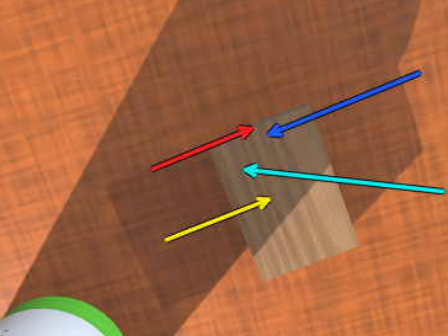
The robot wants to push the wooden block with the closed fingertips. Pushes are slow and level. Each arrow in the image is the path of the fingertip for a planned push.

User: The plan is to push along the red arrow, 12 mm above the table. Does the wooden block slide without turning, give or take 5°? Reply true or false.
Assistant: false
